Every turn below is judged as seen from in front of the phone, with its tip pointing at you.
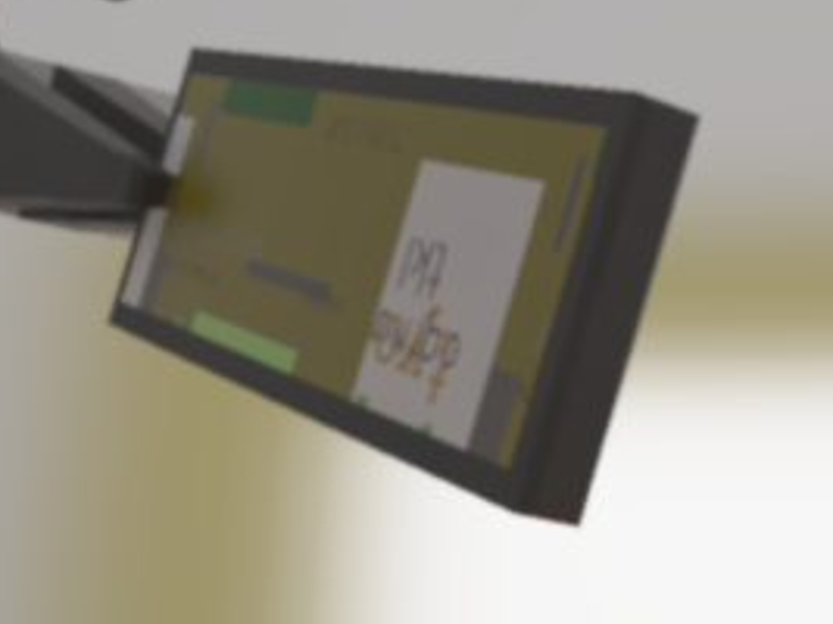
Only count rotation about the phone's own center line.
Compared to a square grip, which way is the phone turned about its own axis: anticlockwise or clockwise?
clockwise
